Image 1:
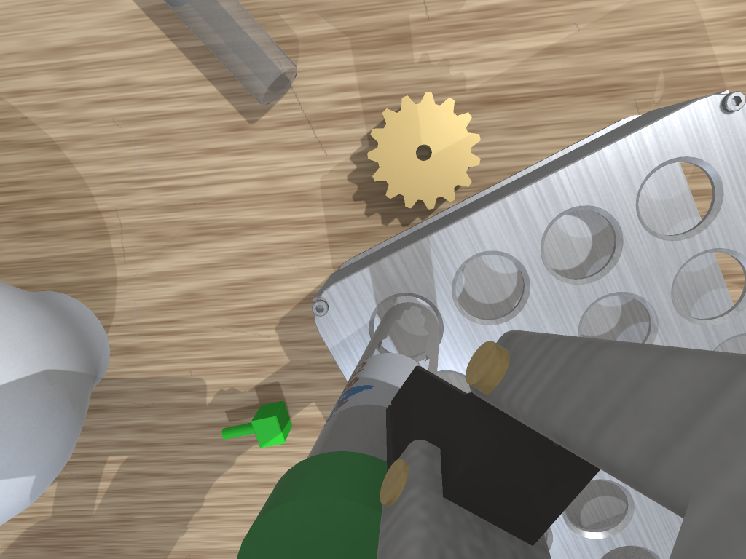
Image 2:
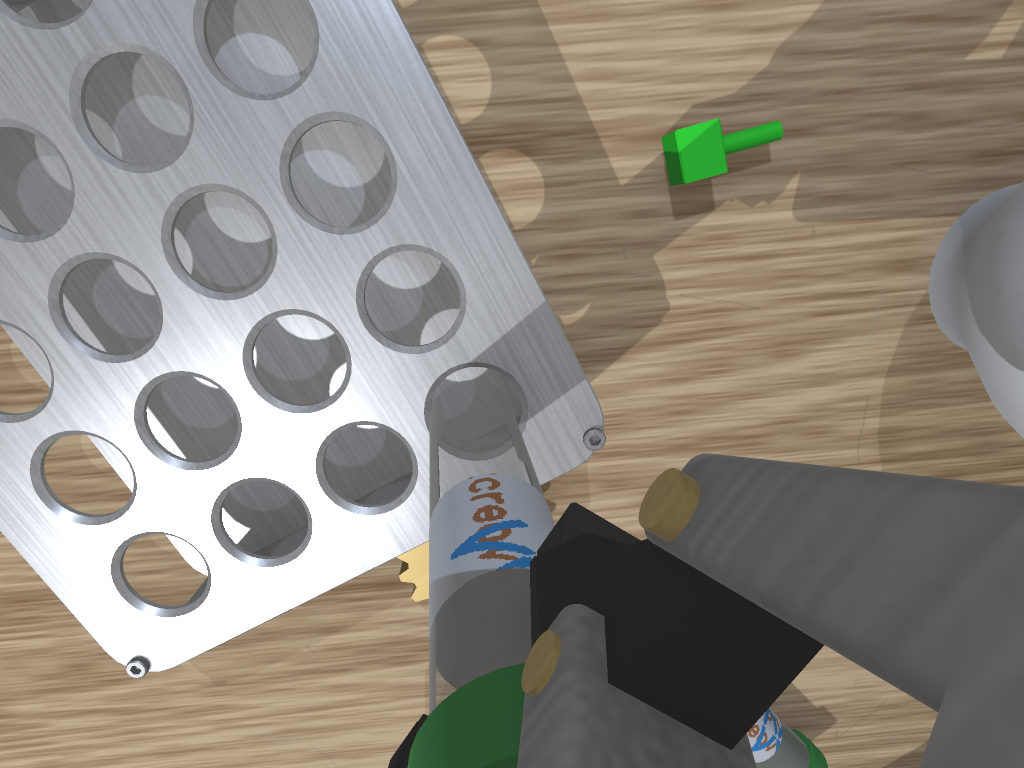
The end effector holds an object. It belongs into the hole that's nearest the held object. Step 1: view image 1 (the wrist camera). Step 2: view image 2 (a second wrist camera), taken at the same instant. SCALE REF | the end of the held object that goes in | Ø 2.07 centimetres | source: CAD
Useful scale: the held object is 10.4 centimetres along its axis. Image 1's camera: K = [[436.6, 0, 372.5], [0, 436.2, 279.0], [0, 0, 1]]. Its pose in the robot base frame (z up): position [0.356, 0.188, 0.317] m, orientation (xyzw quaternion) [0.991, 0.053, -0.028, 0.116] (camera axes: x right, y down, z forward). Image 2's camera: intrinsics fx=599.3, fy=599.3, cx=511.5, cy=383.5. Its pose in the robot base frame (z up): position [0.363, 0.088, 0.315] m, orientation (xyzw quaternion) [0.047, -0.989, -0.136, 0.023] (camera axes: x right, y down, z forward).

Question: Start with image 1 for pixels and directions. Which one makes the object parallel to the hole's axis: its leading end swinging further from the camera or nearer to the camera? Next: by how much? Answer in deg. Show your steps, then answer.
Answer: Leading end at [409, 330]
50 mm back along its center line: [391, 392]
If it were straight, that would be at [412, 402]
The difference has a component of 9.3 px nearer to the camera
At about 3.86 px/mm, that's 9.3 / 3.86 = 2.4 mm
Its rear end leans asin(2.4 / 50) = 3° that way, so its leading end points further from the camera
Answer: 3 deg nearer
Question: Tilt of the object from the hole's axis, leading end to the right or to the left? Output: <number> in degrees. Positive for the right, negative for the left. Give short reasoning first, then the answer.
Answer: Leading end at [409, 330]
50 mm back along its center line: [391, 392]
If it were straight, that would be at [412, 402]
The difference has a component of 20.0 px to the left
At about 4.23 px/mm, that's 20.0 / 4.23 = 4.7 mm
Its rear end leans asin(4.7 / 50) = 5° that way, so its leading end points to the right
Answer: 5
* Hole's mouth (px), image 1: [406, 328]
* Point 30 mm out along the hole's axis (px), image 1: [406, 363]
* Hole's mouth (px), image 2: [476, 412]
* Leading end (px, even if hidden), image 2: [471, 417]
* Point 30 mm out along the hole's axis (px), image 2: [472, 458]
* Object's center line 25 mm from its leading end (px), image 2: [479, 461]
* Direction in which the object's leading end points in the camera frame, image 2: [-0.13, -0.31, 0.94]
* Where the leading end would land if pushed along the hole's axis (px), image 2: [471, 414]
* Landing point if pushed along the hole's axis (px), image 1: [409, 327]
